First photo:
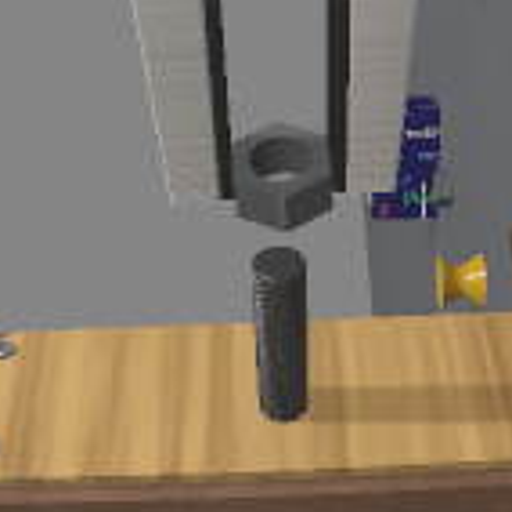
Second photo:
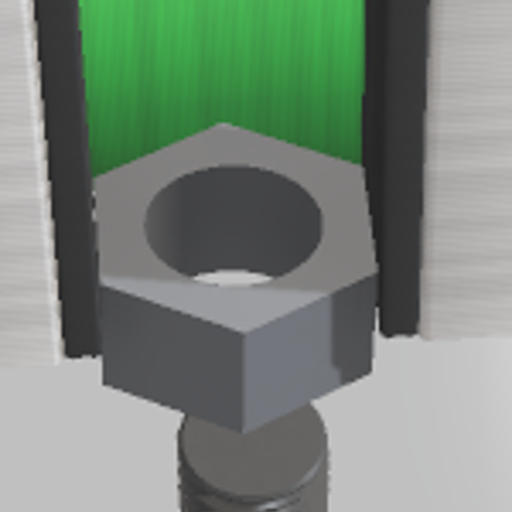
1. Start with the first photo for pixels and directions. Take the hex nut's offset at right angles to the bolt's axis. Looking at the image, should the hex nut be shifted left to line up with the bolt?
Yes
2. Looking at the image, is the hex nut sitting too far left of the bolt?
No
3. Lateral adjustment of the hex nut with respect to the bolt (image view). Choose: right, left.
Left
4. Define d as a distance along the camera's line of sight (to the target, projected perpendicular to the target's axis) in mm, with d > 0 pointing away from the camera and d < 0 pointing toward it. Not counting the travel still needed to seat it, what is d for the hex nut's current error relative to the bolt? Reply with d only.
1.3
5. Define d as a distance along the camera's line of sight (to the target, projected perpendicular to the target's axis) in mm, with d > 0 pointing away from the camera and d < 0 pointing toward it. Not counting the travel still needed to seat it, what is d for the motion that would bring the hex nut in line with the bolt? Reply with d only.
-1.3
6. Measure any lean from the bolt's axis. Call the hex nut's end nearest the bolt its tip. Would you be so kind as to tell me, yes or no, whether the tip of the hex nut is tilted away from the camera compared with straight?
Yes
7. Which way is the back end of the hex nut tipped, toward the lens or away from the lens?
Toward the lens
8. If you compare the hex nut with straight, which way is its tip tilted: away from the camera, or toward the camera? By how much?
Away from the camera, 9 degrees
